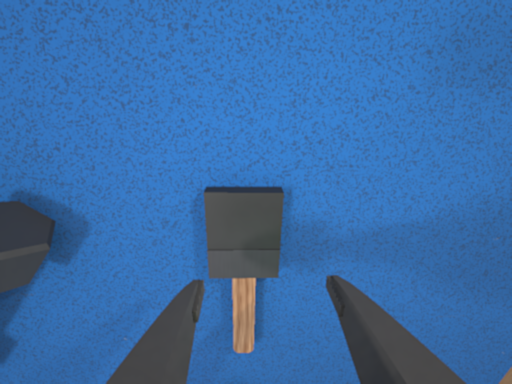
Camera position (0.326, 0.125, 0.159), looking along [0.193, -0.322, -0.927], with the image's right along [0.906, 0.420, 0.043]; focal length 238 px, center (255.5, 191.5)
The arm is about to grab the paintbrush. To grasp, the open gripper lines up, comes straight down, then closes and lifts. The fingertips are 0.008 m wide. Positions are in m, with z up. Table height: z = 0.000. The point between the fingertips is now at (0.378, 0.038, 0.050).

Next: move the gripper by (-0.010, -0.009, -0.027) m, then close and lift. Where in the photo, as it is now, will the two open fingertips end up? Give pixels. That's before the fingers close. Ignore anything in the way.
(192, 261) and (294, 258)

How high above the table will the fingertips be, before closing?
0.023 m

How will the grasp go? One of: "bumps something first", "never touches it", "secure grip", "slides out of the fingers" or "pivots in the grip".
never touches it

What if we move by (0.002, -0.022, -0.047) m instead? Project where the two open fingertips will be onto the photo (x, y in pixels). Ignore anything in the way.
(206, 261) and (295, 259)

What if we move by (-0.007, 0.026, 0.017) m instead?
(204, 267) and (352, 262)

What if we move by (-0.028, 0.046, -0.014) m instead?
(188, 189) and (316, 187)

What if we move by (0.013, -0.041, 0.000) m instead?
(200, 337) and (309, 332)
